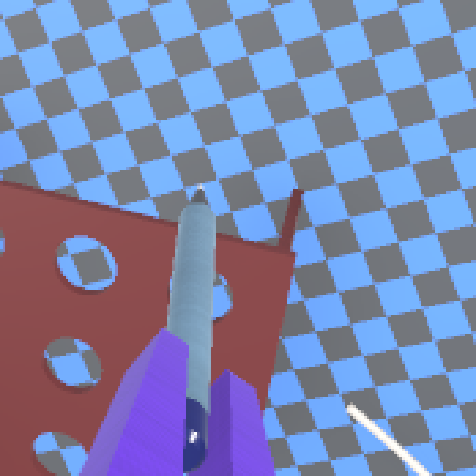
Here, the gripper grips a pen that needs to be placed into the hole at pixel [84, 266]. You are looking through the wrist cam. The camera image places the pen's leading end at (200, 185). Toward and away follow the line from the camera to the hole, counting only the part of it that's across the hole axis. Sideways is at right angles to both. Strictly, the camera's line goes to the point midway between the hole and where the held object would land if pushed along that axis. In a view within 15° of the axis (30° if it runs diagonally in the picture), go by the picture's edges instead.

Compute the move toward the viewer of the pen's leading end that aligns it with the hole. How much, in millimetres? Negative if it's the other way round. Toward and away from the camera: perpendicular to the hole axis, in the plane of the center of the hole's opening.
-35.2
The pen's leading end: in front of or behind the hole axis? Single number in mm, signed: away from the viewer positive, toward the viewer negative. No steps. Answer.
-35.2
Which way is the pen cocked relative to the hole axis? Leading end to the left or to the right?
left
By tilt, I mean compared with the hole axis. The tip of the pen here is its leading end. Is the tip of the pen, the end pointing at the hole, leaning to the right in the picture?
No
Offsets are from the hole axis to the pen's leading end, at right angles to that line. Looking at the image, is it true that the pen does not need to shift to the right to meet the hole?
Yes
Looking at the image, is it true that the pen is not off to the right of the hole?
No
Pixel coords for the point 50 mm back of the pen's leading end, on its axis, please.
(190, 311)
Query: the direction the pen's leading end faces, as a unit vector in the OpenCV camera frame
[0.04, -0.28, 0.96]
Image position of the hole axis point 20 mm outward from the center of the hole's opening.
(55, 312)
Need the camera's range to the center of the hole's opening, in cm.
23.8 cm
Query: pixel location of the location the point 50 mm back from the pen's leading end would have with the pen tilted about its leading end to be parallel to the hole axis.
(142, 305)
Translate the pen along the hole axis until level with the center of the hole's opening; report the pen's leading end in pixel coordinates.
(202, 182)
